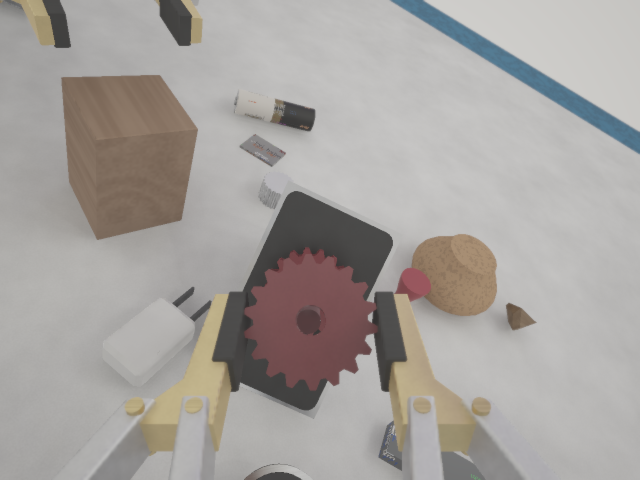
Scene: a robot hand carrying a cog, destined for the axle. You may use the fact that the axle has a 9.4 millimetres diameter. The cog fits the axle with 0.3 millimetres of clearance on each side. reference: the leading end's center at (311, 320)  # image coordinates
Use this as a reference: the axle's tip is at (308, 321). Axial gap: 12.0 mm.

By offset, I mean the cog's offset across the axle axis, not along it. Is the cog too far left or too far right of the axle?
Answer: right

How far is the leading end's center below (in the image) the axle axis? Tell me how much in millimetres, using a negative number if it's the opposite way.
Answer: -3

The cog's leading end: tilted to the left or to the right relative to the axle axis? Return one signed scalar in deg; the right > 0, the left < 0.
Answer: 1

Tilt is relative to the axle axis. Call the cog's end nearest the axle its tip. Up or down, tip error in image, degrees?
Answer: Down 16°

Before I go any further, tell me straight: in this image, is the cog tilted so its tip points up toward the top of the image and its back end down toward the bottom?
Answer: No
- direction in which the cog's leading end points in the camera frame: [0.00, 0.20, 0.98]
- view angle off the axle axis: 15°
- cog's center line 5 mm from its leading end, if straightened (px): (311, 324)
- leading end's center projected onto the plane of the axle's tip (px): (311, 312)
